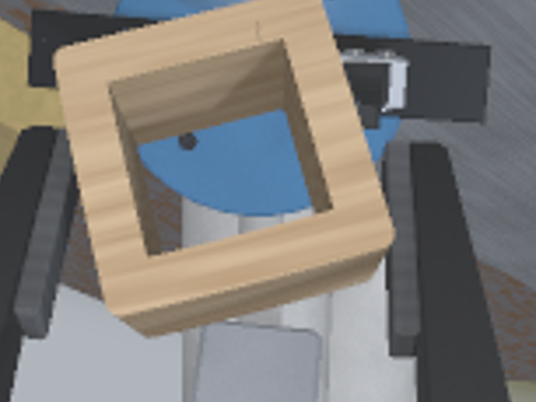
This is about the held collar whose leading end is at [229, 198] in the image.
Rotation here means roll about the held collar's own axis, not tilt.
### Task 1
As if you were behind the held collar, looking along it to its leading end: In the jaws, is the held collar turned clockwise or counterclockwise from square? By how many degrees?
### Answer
Counterclockwise, 17.5°
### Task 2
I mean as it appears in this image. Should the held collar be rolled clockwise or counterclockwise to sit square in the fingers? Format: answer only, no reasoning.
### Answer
Clockwise
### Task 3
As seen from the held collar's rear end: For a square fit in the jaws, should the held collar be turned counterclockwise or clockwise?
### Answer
Clockwise
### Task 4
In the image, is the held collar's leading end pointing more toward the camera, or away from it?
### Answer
Away
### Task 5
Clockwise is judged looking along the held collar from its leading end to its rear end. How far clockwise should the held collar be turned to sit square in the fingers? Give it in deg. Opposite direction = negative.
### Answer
-17.5
